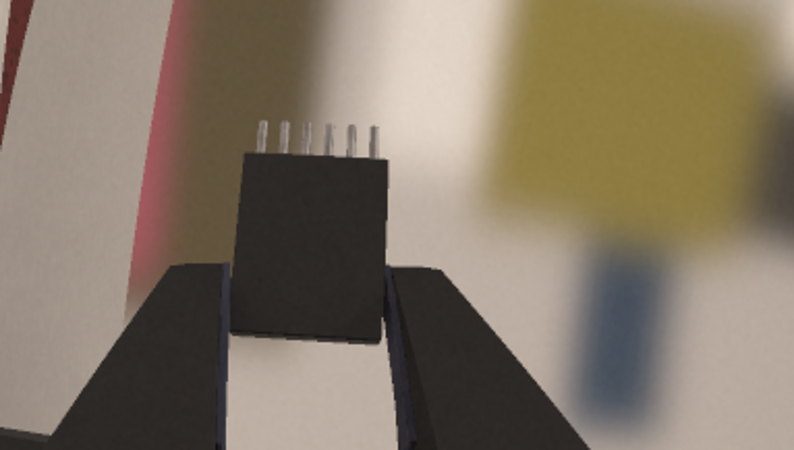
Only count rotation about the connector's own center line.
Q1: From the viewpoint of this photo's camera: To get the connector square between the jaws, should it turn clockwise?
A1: yes
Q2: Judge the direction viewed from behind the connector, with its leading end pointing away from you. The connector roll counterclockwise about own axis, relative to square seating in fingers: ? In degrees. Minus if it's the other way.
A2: +6
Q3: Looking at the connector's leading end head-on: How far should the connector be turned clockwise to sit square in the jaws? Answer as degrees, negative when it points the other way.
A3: -6
